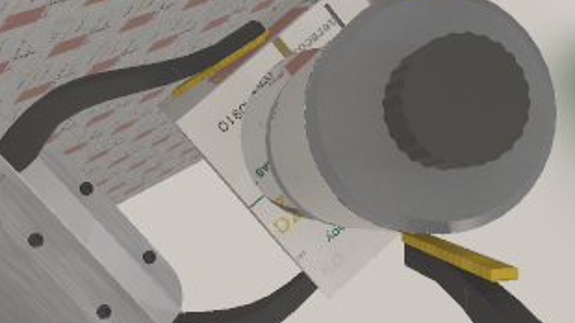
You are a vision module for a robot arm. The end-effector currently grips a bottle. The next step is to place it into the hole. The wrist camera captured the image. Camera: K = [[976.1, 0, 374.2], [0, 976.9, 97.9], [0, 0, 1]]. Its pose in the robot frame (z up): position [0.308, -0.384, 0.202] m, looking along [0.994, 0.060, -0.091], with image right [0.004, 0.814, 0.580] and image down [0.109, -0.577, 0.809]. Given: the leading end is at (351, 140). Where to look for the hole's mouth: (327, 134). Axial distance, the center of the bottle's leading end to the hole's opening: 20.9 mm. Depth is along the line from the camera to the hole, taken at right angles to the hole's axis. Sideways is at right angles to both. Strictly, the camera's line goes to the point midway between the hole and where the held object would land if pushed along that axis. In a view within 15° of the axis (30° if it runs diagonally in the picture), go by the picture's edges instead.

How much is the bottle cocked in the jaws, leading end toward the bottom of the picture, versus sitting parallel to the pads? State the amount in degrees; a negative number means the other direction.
6
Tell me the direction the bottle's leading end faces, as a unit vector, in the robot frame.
[0.97, -0.19, -0.13]
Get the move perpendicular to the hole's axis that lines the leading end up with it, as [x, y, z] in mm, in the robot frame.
[0.0, -0.8, 0.3]
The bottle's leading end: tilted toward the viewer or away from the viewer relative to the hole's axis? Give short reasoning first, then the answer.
Leading end at (351, 140)
50 mm back along its center line: (404, 121)
If it were straight, that would be at (423, 169)
The difference has a component of 33.8 px toward the viewer
At about 4.99 px/mm, that's 33.8 / 4.99 = 6.8 mm
Its rear end leans asin(6.8 / 50) = 8° that way, so its leading end points away from the viewer
So: away
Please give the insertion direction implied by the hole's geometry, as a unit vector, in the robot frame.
[0.94, -0.14, -0.31]
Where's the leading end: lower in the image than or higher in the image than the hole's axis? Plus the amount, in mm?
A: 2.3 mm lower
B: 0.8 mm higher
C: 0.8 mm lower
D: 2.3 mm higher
B
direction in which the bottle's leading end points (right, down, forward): [-0.22, 0.11, 0.97]
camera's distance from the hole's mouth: 25.2 cm
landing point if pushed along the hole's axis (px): (328, 131)
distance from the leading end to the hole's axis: 0.8 mm
